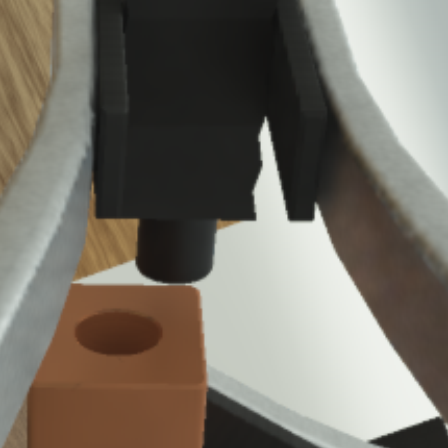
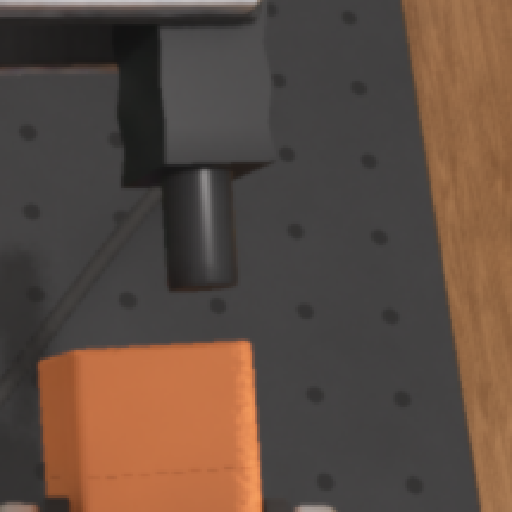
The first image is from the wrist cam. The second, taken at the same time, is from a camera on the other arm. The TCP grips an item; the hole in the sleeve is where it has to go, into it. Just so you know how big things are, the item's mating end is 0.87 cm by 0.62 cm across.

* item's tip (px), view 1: [174, 266]
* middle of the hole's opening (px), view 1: [117, 331]
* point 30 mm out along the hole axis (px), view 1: [128, 98]
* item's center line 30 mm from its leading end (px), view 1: [193, 33]
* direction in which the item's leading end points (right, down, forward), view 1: [-0.07, 0.91, 0.41]
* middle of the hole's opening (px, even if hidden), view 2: [140, 350]
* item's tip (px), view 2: [202, 288]
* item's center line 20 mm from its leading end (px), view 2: [189, 68]
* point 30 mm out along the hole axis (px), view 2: [119, 32]
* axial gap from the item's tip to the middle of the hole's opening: 5.1 mm
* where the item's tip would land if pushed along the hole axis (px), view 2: [206, 344]
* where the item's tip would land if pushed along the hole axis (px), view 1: [171, 303]
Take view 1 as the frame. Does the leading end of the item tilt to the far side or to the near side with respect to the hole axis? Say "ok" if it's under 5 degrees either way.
ok
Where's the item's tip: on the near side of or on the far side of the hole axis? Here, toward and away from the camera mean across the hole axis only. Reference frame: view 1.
far side
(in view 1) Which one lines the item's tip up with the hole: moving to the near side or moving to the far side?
near side
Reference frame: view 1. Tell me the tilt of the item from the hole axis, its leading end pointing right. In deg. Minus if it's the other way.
-1
